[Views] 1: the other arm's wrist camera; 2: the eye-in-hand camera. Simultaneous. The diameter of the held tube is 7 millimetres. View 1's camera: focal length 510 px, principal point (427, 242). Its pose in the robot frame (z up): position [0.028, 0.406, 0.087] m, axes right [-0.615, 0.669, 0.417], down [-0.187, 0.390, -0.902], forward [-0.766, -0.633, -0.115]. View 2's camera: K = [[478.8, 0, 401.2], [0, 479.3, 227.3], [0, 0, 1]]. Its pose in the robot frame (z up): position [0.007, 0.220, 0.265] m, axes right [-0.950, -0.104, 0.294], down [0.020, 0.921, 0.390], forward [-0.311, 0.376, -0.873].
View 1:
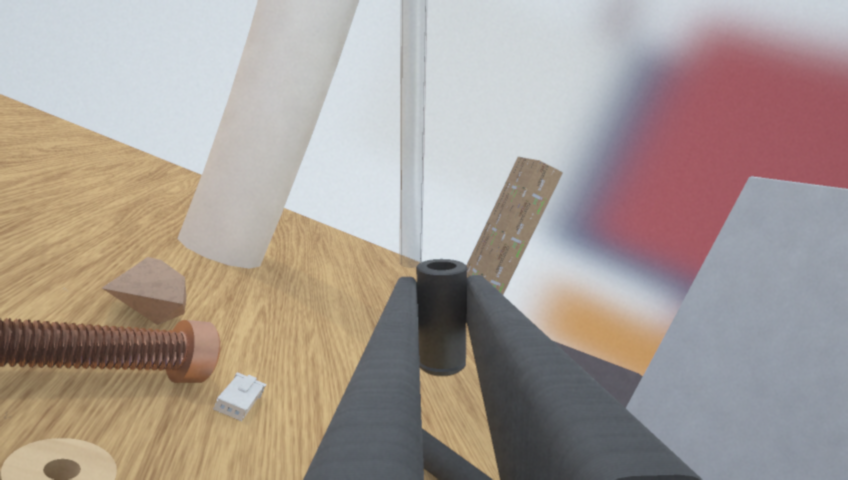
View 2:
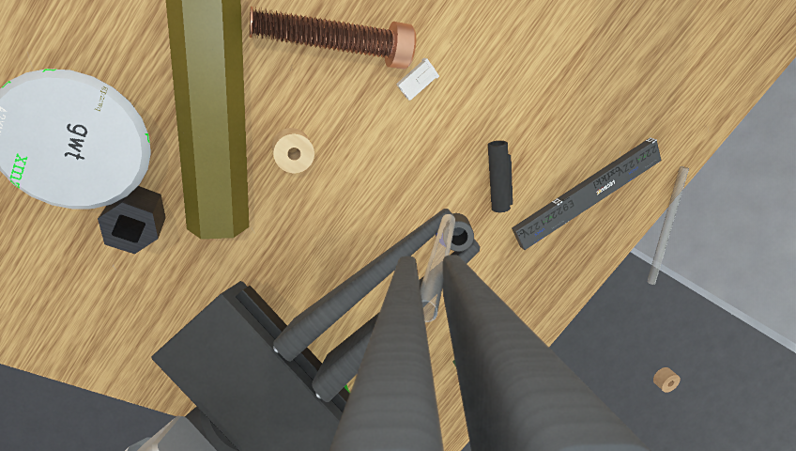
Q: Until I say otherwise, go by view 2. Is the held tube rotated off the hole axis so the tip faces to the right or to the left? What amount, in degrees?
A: right, 4°

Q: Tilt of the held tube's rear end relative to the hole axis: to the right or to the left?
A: left

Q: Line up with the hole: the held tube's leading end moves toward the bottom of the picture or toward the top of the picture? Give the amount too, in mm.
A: down, 8.1 mm

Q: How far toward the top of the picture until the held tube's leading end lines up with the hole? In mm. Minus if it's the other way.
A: -8.1

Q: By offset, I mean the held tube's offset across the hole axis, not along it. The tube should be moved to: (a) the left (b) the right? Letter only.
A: b

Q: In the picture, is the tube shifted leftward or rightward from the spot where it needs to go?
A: It's shifted leftward.

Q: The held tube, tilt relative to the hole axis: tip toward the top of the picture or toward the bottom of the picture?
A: up

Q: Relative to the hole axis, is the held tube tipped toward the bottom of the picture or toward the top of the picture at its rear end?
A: down

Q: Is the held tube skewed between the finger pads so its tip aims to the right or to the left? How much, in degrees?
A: right, 9°
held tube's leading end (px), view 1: (410, 263)
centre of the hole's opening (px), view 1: (441, 265)
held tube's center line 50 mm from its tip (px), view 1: (412, 96)
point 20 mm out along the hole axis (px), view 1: (441, 201)
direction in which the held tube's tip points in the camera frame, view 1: [-0.02, 0.92, 0.38]
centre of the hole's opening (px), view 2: (458, 236)
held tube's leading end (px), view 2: (448, 220)
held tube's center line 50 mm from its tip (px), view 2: (440, 251)
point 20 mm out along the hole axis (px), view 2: (460, 244)
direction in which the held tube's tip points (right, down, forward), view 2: [0.15, -0.26, 0.95]
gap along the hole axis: 0.6 mm
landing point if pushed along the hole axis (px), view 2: (448, 220)
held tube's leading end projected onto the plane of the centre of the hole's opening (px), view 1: (410, 264)

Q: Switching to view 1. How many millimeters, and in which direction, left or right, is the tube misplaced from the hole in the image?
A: 9.6 mm, left

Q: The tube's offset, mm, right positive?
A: -9.6 mm

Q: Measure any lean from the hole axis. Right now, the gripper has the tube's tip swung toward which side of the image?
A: Left

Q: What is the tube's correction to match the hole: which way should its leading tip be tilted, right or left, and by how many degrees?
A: Right, 2 degrees
